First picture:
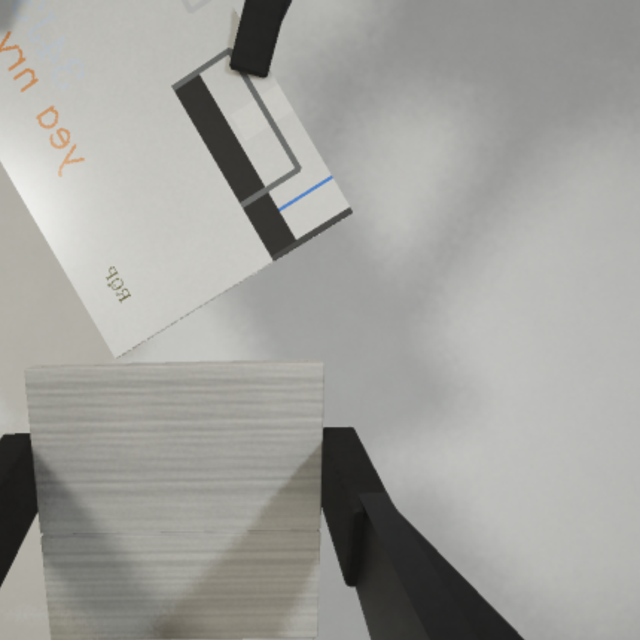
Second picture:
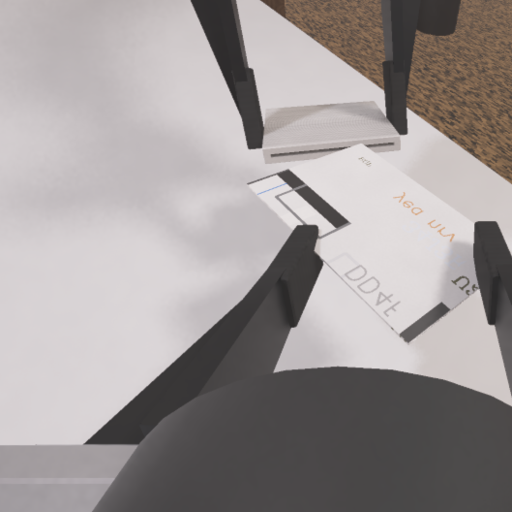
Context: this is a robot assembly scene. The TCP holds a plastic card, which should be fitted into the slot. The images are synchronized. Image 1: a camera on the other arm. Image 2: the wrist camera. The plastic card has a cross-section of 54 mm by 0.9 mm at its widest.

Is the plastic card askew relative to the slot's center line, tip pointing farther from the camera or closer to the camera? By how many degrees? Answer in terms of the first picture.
15° closer
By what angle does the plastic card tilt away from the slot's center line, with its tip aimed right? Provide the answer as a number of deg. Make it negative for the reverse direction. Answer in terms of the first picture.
29
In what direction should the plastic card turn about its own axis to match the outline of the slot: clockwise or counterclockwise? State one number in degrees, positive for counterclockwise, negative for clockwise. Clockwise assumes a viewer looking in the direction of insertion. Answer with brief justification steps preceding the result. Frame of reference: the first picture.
Across its tip, its midline runs from (121, 355) to (346, 217)
Matched to the slot, that would run from (120, 355) to (345, 218)
So it's rolled about 2° clockwise
So: 2
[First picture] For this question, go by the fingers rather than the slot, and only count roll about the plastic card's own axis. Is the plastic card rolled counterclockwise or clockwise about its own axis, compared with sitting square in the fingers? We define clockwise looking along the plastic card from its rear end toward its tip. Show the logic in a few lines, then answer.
Across its tip, its midline runs from (121, 355) to (346, 217)
Square in the fingers, that would run from (117, 350) to (339, 228)
So it's rolled about 14° clockwise
So: clockwise
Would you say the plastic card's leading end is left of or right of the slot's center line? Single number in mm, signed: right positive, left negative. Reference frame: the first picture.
11.8
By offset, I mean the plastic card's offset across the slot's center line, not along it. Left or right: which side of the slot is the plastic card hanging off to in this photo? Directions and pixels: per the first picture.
right
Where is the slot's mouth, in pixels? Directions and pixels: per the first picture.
(174, 363)
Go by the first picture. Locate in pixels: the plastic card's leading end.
(231, 288)
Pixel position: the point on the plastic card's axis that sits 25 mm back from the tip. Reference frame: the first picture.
(167, 178)
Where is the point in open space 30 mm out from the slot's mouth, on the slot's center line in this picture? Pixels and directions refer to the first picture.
(168, 208)
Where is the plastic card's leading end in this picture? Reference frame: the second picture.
(309, 162)
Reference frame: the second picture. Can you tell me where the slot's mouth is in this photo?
(334, 149)
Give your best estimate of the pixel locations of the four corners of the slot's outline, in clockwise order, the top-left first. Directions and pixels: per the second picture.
(272, 154), (392, 142), (392, 145), (273, 157)
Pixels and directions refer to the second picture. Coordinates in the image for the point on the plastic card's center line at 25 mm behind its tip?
(347, 193)
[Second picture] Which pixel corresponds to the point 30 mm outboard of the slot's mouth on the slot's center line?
(343, 177)
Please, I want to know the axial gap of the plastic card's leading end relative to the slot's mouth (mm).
14.8
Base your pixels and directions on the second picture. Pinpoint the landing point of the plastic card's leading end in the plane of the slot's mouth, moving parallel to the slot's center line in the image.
(307, 149)
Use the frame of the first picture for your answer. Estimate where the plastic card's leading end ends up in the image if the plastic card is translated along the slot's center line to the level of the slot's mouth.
(232, 363)
